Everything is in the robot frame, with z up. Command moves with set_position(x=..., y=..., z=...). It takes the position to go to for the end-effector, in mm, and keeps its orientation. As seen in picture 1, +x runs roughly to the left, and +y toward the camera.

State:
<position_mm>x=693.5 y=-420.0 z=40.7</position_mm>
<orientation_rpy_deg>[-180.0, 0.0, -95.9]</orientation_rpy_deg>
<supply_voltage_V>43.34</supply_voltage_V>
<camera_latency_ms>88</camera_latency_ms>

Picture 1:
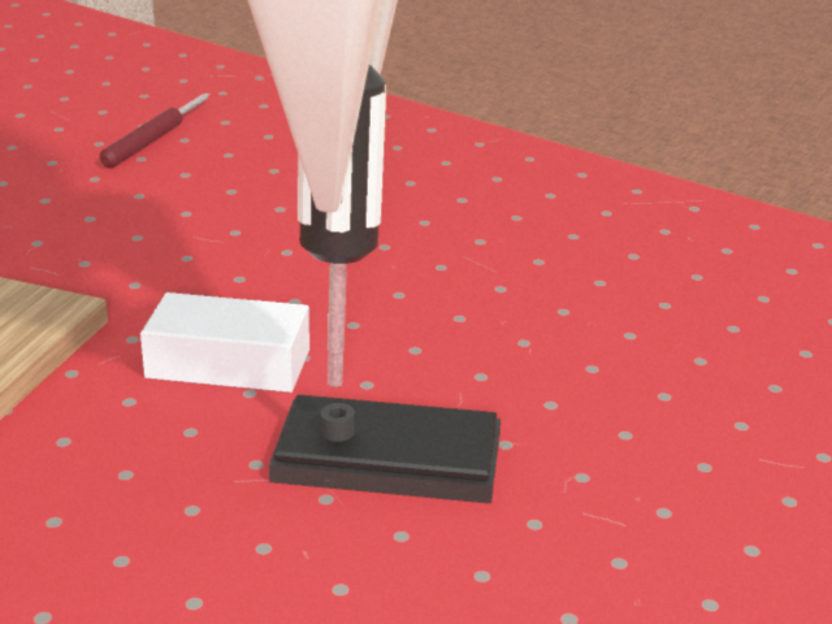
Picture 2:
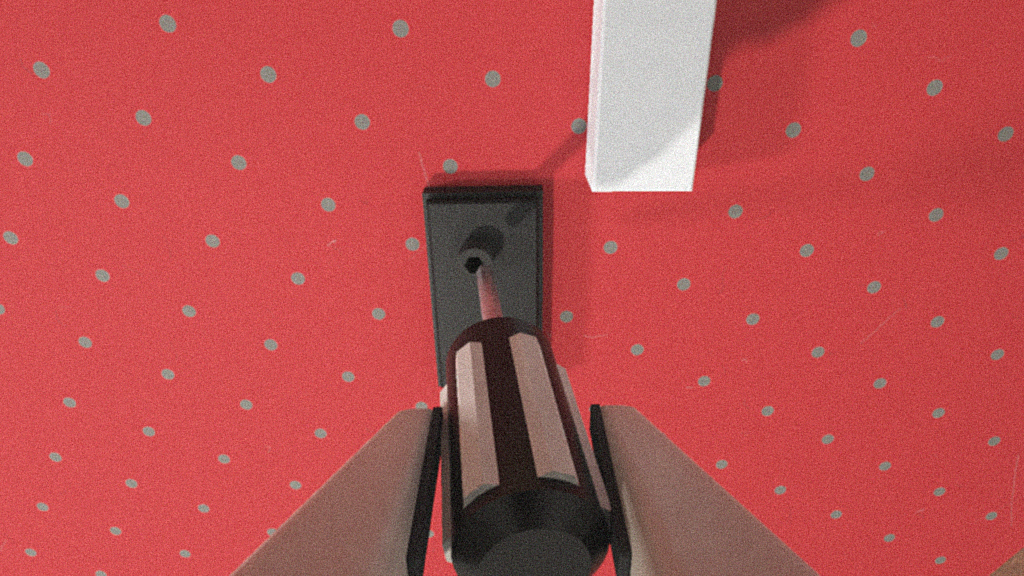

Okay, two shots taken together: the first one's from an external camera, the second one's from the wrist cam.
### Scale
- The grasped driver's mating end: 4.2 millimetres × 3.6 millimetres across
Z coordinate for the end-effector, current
40.7
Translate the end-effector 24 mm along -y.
set_position(x=693.5, y=-444.0, z=40.7)
